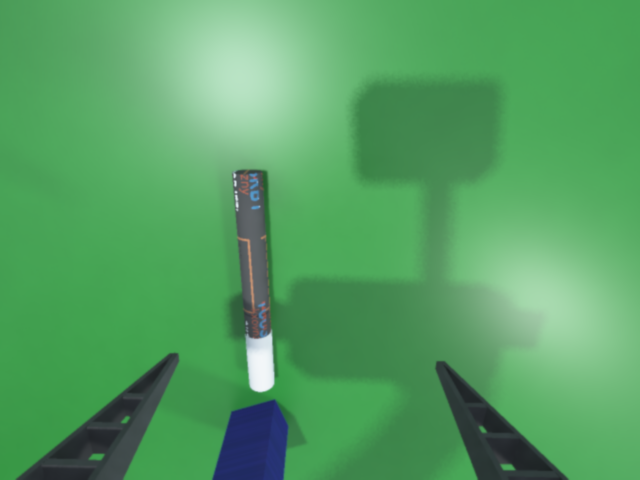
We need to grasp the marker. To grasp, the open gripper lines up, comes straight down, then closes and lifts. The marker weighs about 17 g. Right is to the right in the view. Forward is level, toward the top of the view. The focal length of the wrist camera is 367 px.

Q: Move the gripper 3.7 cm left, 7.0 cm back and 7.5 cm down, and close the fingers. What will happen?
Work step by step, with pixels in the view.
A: Open fingertips: (176, 371) and (336, 376)
Their height above the table: 0.3 cm
Way in: clear.
The fingers overlap it by 1.3 cm from their tips.
Width at the pads: 1.5 cm
Once gripped, the pads press on it head-on.
Weight: about 17 g
Center of mass: (255, 289), 6.7 cm horizontally from the middle of where it's gripped
The pads can hold that.
Answer: It's held firmly, and lifts cleanly.

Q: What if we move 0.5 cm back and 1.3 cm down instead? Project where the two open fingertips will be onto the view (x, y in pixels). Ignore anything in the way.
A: (190, 346) and (426, 354)

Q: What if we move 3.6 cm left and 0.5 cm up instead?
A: (84, 364) and (350, 372)

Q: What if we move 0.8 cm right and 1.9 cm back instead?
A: (203, 393) and (449, 400)

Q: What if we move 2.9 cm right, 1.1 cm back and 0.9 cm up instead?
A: (245, 392) and (509, 400)
